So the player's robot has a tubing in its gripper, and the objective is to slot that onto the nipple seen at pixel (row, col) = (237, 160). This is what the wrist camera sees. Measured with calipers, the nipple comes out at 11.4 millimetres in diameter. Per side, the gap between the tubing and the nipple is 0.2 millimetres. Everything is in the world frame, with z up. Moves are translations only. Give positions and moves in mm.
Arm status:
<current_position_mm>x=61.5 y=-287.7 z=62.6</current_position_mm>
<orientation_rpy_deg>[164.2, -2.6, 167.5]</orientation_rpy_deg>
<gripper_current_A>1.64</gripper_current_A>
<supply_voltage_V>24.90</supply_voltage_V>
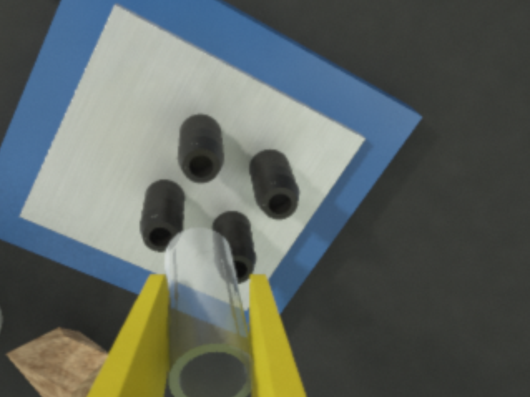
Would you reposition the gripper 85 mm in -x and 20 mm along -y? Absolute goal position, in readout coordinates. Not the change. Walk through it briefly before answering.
Now at x=61.5 y=-287.7 z=62.6
Move by x=-85.0 y=-20.0 z=0.0
x: 61.5 - 85.0 = -23.5
y: -287.7 - 20.0 = -307.7
z: 62.6 + 0.0 = 62.6
Final answer: x=-23.5 y=-307.7 z=62.6
